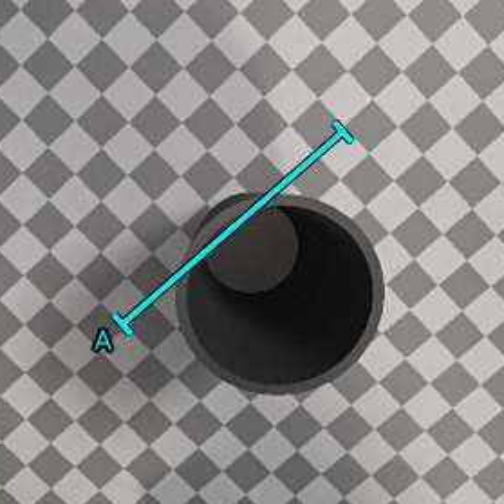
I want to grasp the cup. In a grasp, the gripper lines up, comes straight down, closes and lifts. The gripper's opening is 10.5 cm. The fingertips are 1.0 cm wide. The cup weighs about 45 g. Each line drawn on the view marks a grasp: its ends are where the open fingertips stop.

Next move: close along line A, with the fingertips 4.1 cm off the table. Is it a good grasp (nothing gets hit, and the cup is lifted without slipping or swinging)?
Yes
